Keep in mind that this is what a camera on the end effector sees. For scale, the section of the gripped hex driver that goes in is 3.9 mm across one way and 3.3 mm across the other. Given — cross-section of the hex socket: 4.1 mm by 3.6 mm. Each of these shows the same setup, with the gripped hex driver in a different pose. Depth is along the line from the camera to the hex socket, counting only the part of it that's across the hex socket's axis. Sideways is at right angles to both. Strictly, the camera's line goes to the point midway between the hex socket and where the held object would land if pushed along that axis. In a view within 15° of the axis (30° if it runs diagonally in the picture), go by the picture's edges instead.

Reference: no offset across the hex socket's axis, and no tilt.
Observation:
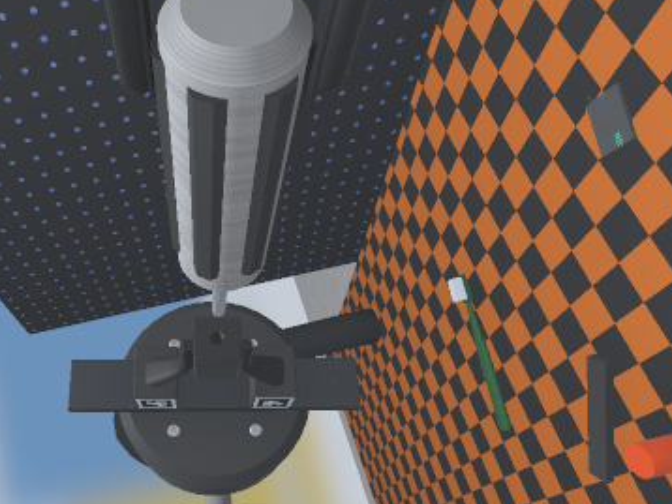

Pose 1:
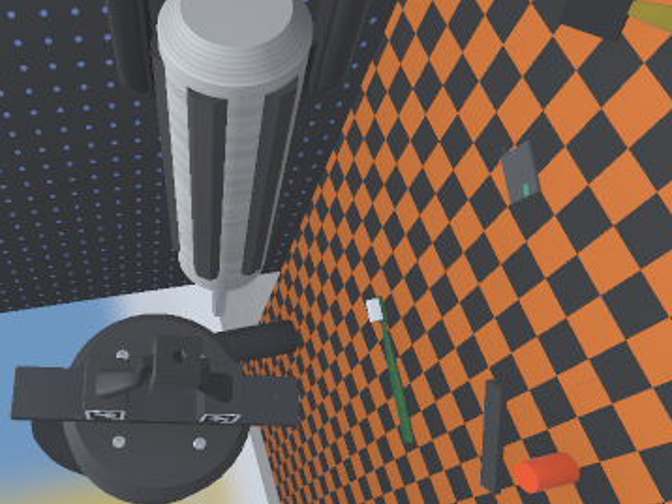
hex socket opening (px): (178, 356)
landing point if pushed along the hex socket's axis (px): (201, 344)

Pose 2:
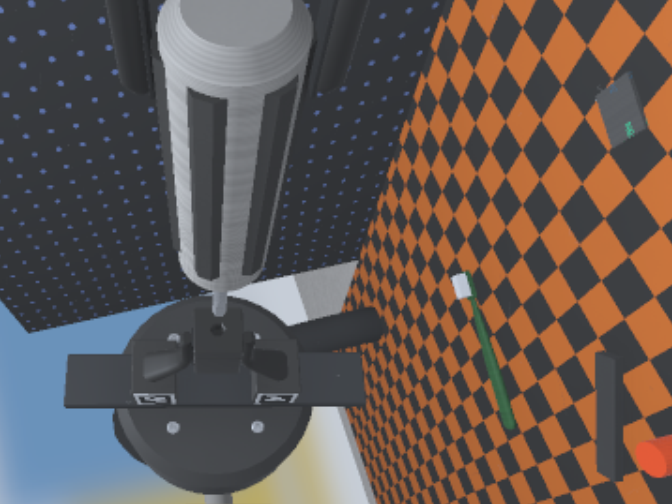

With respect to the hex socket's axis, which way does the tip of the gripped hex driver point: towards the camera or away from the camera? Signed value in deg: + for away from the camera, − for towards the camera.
0
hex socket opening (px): (218, 329)
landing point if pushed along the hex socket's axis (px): (218, 329)

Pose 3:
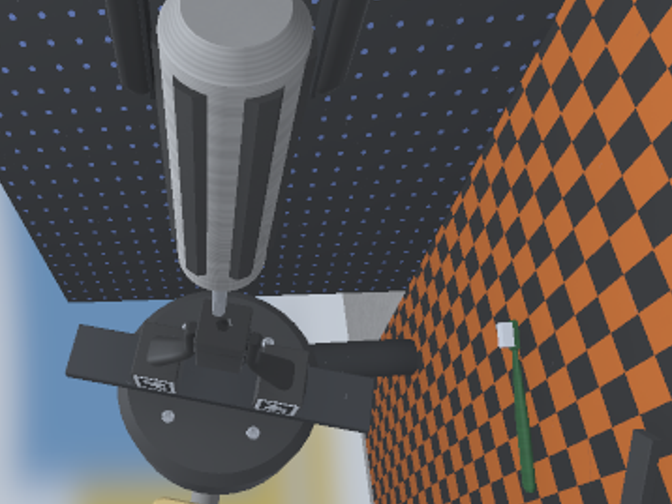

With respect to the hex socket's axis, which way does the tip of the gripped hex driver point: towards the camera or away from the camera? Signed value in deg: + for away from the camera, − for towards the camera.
0
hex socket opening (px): (223, 324)
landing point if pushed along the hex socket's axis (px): (217, 322)

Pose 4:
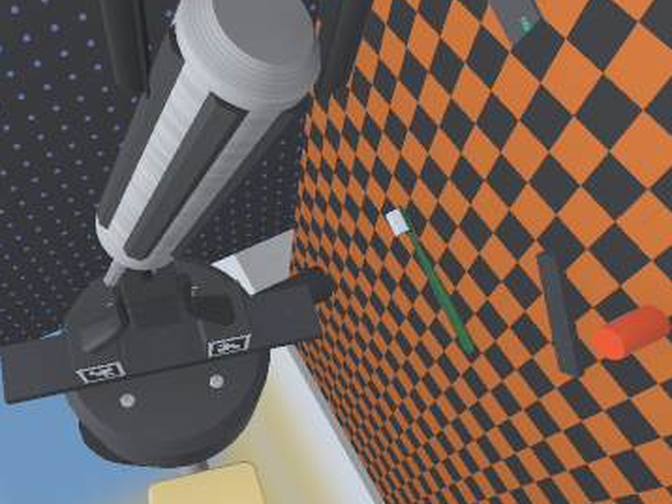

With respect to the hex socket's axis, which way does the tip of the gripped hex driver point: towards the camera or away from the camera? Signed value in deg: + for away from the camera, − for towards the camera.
11
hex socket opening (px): (147, 274)
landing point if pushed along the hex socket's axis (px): (110, 281)

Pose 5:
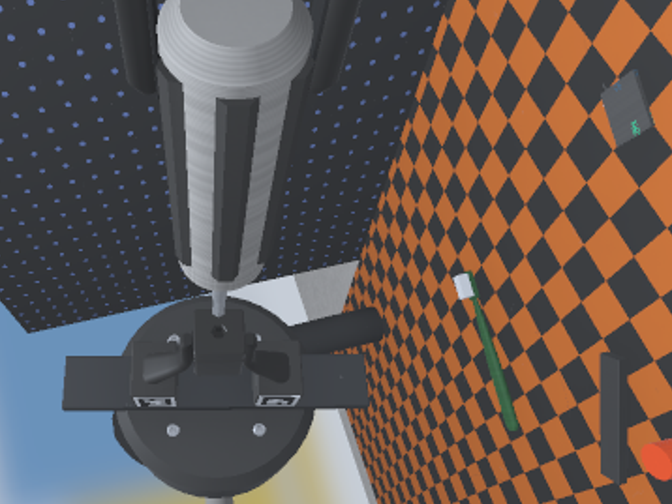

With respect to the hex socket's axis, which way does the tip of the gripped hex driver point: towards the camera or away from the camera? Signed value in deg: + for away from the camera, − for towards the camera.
0
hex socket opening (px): (219, 331)
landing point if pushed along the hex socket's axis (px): (217, 325)

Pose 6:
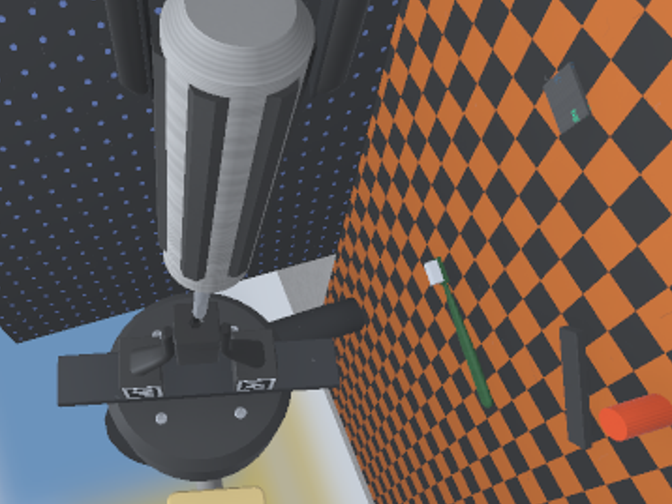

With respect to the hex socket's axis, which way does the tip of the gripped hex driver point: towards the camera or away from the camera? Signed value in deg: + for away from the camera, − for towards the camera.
0
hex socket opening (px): (196, 322)
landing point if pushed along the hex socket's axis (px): (200, 345)

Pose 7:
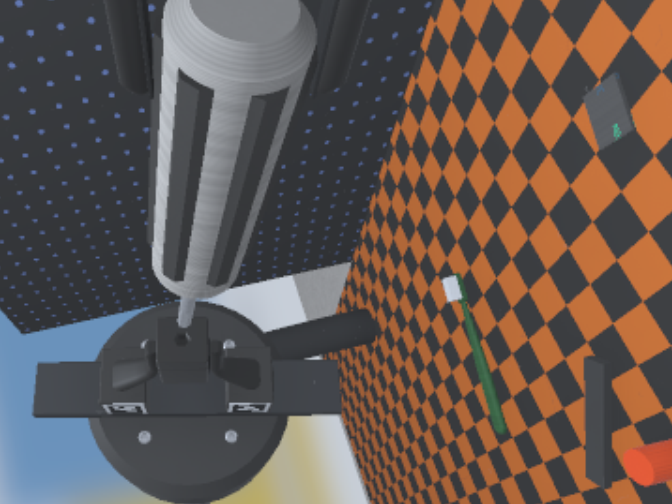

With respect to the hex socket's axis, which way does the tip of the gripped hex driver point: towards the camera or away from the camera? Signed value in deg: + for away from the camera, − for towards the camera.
-2
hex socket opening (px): (182, 339)
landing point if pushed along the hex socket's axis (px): (185, 335)
